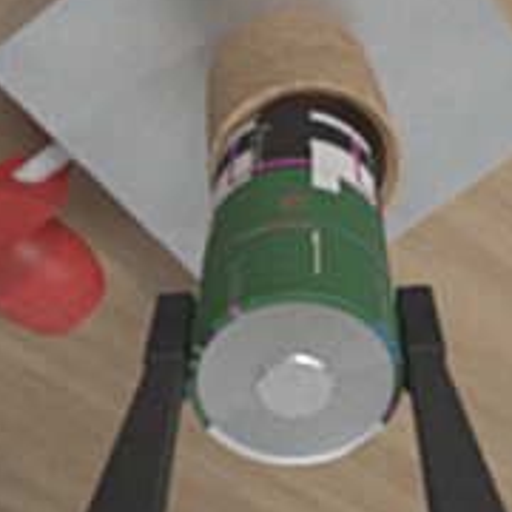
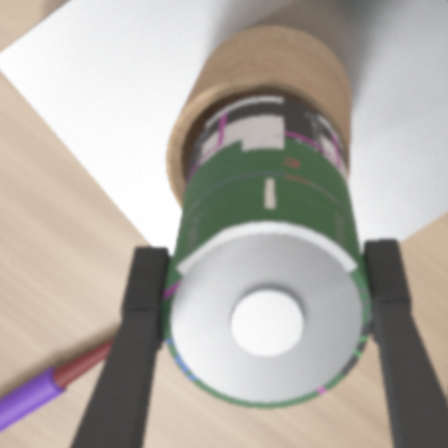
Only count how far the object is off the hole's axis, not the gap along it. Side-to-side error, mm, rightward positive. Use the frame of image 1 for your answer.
-2.7 mm

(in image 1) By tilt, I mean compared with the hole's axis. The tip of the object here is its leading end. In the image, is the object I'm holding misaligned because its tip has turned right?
Yes

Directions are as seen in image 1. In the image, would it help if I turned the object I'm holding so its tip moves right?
No
